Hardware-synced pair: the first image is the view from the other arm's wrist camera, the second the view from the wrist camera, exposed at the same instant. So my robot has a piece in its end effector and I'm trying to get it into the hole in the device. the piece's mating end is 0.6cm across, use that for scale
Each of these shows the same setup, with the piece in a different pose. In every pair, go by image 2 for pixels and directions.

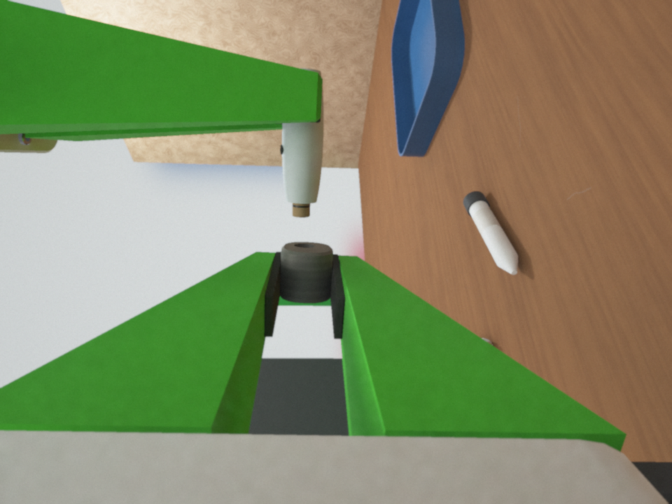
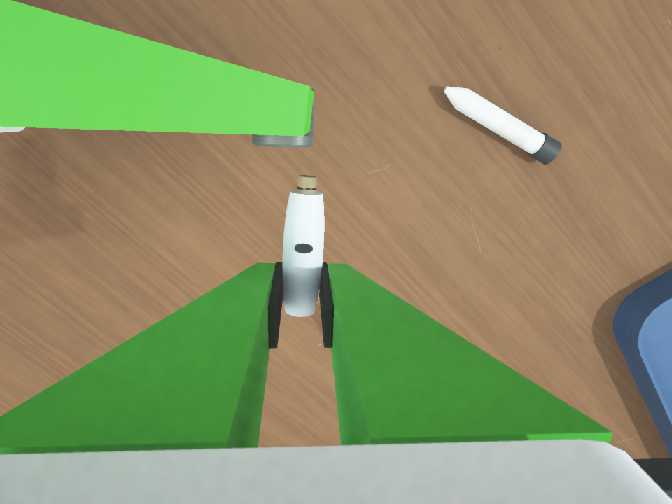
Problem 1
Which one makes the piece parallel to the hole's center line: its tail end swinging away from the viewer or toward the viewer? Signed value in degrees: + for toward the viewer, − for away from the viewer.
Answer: -1

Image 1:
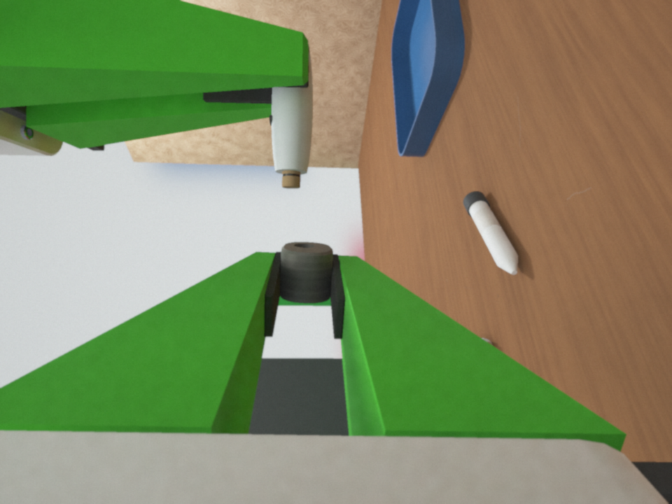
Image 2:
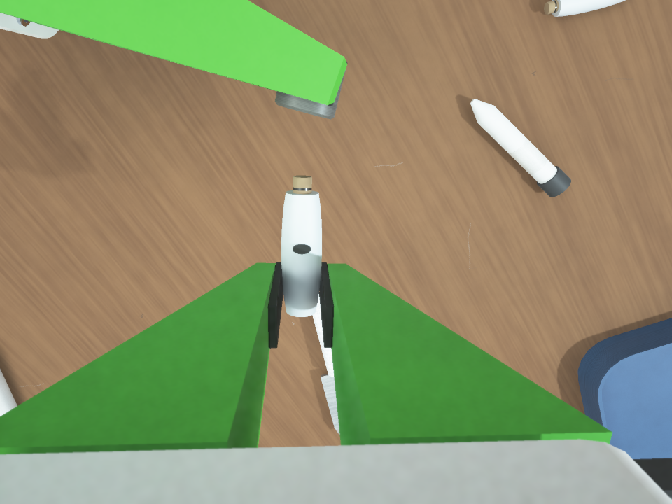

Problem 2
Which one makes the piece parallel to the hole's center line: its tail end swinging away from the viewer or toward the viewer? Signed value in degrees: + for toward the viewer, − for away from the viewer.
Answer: -2

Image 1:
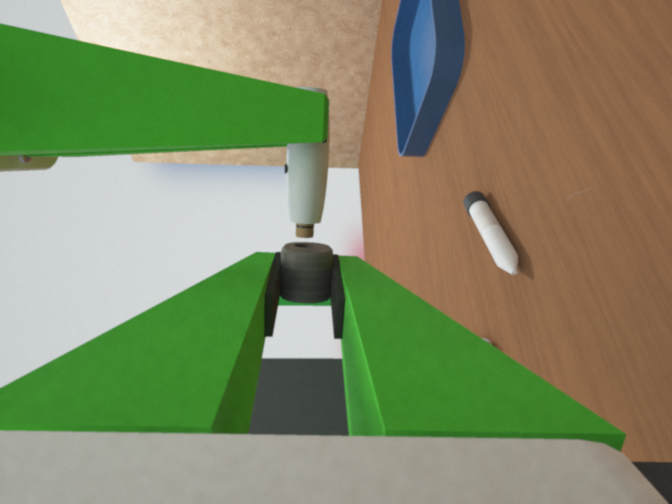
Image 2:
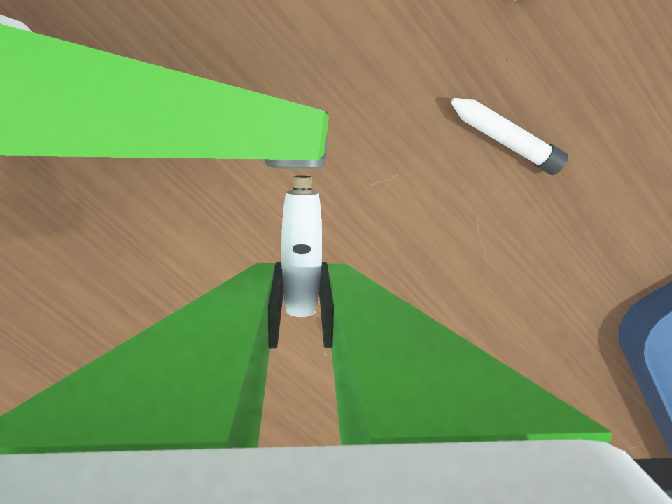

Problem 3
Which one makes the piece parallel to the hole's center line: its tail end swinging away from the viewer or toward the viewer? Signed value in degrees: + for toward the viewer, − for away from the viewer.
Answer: 0

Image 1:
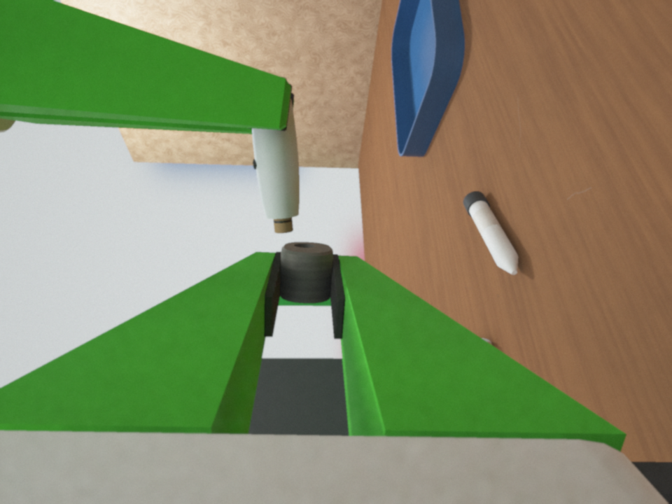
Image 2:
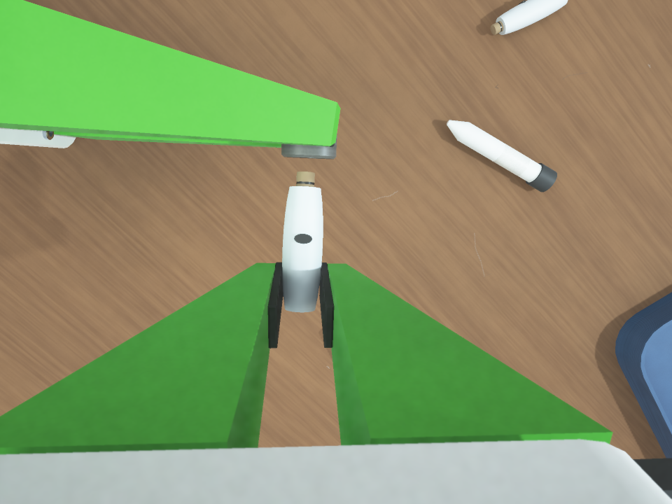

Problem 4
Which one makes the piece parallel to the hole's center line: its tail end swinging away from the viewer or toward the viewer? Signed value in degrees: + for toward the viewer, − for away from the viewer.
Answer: -7

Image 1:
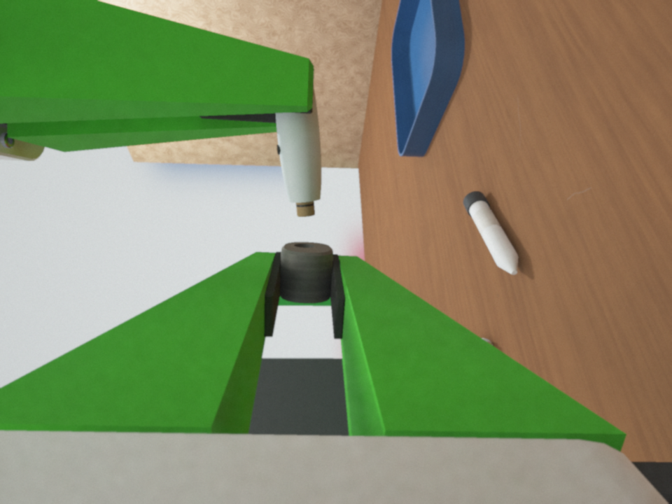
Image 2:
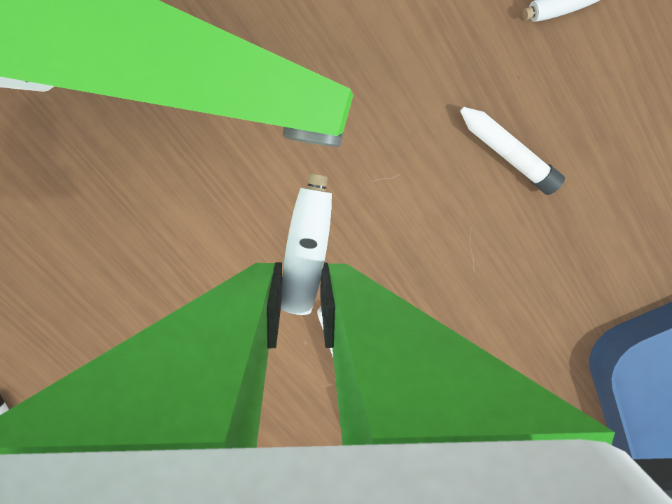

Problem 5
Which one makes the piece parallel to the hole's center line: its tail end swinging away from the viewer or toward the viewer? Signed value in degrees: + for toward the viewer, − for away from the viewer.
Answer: -8
